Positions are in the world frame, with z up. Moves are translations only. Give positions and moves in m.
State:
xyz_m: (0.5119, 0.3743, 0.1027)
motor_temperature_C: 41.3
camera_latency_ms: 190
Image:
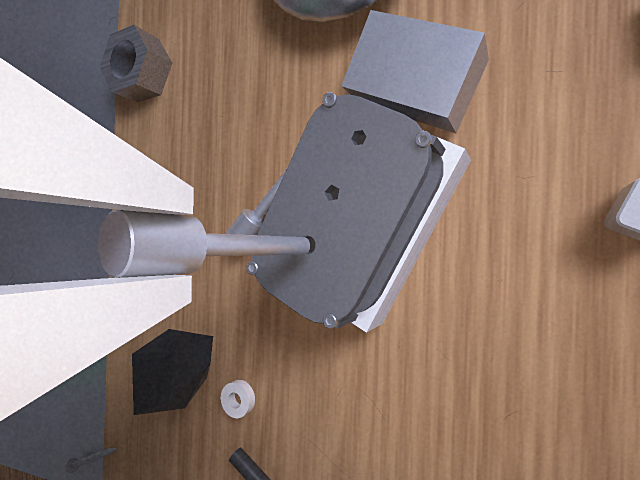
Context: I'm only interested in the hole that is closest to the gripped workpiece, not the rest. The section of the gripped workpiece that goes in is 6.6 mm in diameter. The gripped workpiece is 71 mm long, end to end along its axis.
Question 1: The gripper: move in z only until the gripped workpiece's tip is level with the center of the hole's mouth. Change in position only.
(0.0000, 0.0000, -0.0080)
